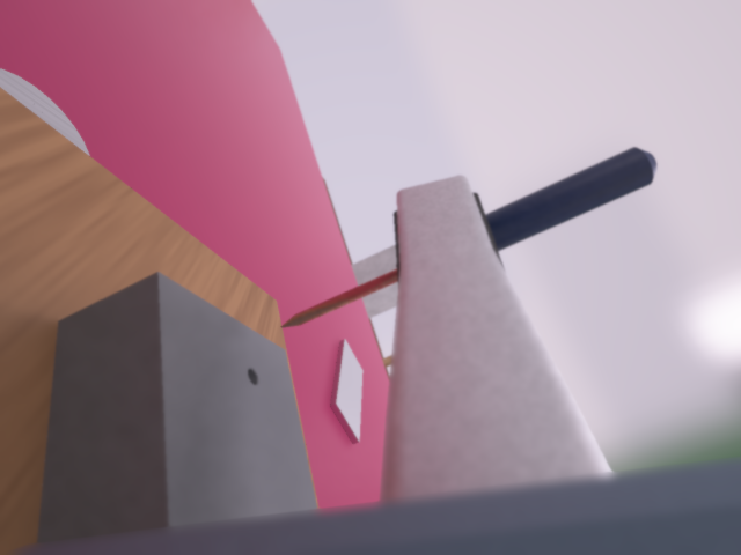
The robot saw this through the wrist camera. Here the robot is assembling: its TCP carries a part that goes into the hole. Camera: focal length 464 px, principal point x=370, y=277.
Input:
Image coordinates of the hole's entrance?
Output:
x=253, y=376
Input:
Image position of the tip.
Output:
x=281, y=327
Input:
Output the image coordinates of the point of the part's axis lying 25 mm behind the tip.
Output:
x=383, y=281
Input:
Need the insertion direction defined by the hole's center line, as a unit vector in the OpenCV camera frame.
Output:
[-0.90, 0.41, 0.15]
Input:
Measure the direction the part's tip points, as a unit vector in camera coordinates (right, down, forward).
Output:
[-0.90, 0.41, 0.15]
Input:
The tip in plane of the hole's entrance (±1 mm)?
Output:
no
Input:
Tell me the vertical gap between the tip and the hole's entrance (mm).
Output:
6.6
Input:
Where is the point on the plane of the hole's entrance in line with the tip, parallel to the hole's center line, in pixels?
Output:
x=255, y=338
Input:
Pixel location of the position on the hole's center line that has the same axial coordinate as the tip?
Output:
x=281, y=364
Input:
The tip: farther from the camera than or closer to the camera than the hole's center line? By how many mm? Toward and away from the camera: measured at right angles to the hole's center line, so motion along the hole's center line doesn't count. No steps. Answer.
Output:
8.3 mm farther
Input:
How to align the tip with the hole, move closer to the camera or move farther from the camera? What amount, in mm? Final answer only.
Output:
8.3 mm closer
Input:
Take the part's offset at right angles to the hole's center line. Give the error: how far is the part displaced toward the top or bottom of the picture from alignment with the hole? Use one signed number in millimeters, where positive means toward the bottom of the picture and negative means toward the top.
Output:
-7.2 mm
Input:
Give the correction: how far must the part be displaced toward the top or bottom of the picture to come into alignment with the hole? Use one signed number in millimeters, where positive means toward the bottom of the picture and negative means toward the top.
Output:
+7.2 mm
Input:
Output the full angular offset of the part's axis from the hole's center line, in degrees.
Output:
0
